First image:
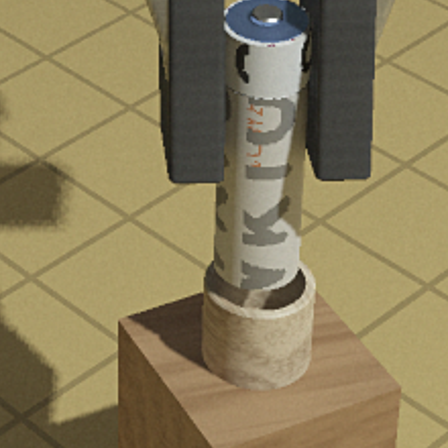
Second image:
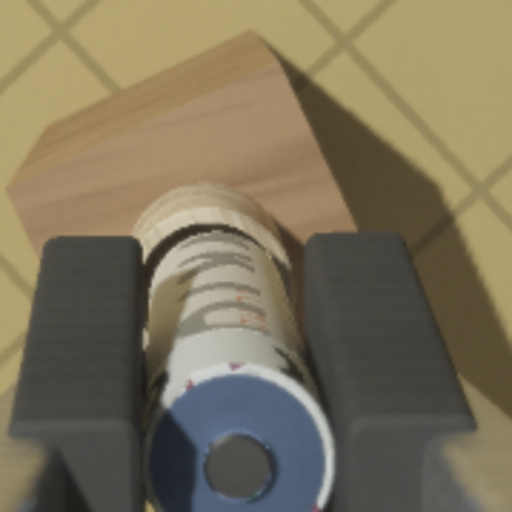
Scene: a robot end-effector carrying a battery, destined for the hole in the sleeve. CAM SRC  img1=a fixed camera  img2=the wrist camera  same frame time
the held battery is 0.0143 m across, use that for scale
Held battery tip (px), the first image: [255, 264]
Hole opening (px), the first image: [259, 280]
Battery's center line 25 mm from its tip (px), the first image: [261, 146]
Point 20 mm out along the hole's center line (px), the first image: [263, 187]
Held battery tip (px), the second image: [217, 299]
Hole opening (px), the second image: [208, 295]
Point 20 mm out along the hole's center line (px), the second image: [213, 344]
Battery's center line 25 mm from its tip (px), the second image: [225, 365]
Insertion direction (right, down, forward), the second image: [0.02, -0.02, 1.00]
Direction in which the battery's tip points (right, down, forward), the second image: [0.02, -0.02, 1.00]
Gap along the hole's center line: 4 mm
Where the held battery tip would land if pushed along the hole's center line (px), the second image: [216, 290]
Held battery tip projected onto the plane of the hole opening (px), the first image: [255, 281]

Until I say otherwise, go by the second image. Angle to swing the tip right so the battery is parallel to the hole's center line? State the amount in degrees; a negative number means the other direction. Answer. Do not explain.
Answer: 0

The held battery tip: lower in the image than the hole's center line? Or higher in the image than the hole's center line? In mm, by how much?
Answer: 0 mm

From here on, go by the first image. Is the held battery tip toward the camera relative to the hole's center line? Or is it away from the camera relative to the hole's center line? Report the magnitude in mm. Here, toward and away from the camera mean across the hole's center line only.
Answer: Toward, 1 mm
